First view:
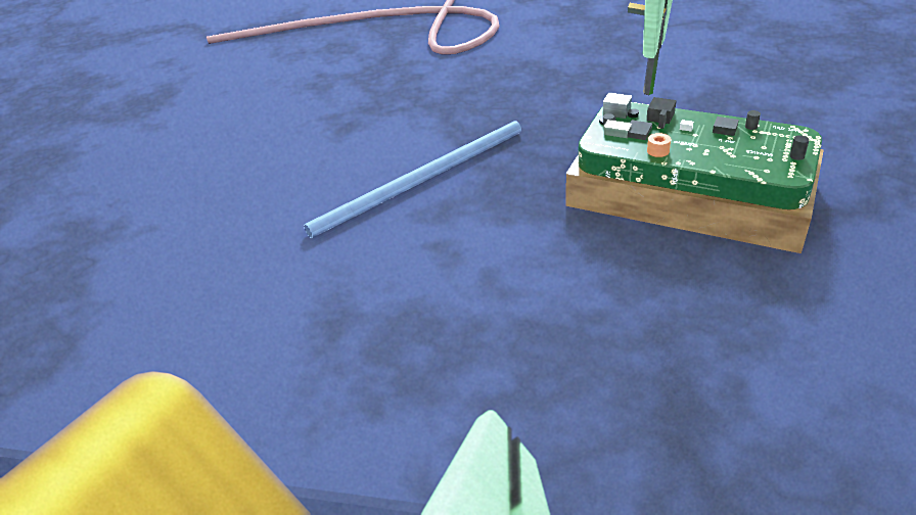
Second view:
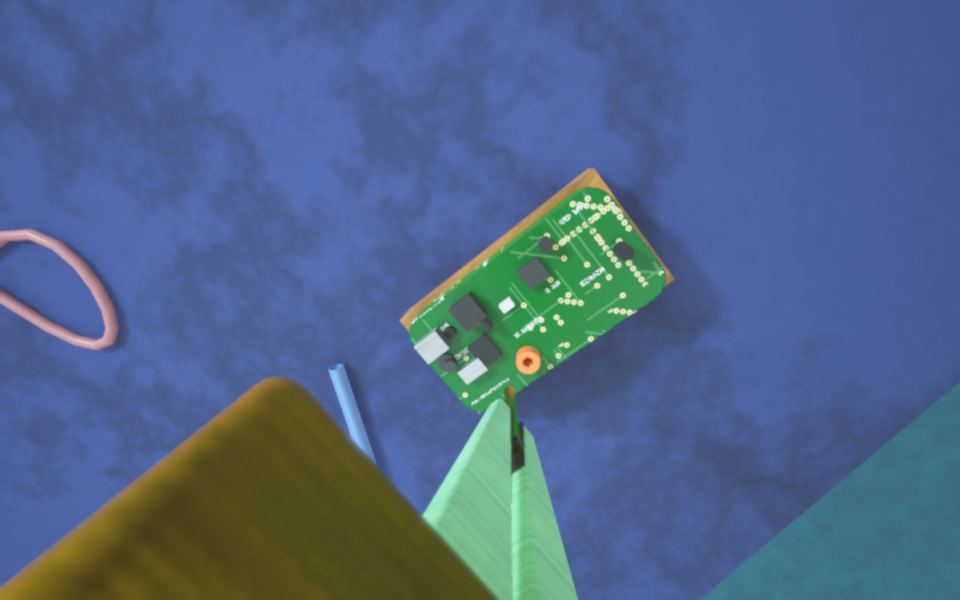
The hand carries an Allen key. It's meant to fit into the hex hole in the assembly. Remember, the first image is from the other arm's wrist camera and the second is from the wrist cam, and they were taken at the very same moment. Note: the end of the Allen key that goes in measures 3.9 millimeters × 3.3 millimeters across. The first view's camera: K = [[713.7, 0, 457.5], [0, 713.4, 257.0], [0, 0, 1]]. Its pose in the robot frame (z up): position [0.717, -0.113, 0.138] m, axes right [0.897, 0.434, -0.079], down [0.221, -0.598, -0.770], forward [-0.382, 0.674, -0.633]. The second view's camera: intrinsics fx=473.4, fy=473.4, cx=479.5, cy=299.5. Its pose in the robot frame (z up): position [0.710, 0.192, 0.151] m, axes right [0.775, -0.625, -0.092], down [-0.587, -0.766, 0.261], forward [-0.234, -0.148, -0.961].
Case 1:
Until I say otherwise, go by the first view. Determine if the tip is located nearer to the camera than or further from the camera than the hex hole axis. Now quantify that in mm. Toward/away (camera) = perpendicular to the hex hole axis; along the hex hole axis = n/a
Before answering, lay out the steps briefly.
The first view: tip at (647, 93), hex hole at (659, 138)
The second view: tip at (509, 391), hex hole at (528, 362)
Let g be the gap along the axis, d the offset away from the first view's camera, and s the offset to the right in the first view
s ≈ -6.2 mm
In the first view it looks 16.9 mm out along the axis: 0.87 g + 0.5 d + 0.01 s = 16.9
In the second view it looks 9.2 mm out along the axis: 0.39 g - 0.62 d - 0.68 s = 9.2
Solving: g = 17.7 mm, d = 3.1 mm
So: further, 3.1 mm

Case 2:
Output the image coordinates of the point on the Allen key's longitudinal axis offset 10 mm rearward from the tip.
(651, 69)

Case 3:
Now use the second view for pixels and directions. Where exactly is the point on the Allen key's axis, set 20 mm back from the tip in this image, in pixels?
(512, 422)

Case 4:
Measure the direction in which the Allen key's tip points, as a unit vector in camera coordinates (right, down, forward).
[0.02, -0.27, 0.96]

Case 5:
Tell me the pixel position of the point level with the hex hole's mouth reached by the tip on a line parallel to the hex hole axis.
(510, 369)

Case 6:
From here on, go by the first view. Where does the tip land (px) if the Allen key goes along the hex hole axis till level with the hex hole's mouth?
(643, 134)

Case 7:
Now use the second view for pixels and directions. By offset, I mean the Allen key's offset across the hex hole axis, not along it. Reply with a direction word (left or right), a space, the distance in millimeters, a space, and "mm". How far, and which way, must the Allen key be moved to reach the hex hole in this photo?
right 6.2 mm

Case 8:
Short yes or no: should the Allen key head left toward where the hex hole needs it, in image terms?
No
